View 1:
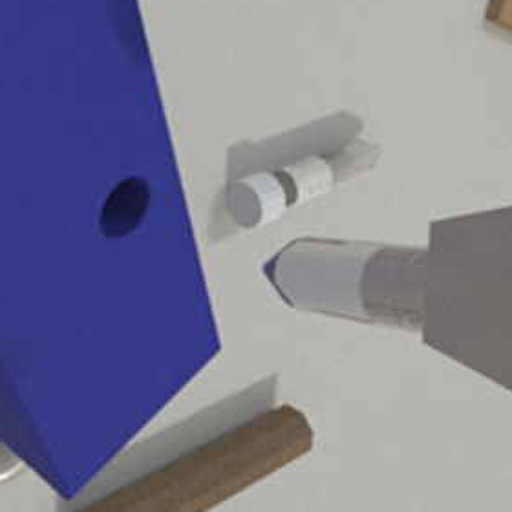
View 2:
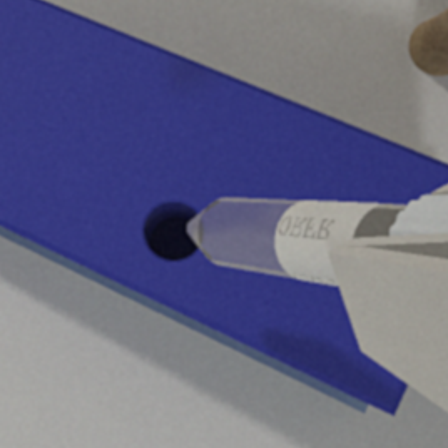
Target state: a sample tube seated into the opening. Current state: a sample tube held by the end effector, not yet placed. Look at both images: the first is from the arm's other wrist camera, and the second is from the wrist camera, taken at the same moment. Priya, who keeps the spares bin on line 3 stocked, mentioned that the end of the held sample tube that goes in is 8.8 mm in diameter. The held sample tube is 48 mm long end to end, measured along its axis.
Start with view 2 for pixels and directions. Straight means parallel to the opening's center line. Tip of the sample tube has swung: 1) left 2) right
1
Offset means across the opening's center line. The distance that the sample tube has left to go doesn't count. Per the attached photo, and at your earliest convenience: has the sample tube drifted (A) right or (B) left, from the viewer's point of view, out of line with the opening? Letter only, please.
A
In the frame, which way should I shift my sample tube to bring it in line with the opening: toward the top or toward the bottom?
top
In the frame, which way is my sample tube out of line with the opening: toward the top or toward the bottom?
bottom
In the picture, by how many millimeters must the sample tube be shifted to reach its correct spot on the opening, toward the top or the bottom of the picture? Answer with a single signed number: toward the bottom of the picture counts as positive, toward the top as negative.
-2.5 mm
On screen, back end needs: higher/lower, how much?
Higher, 9°
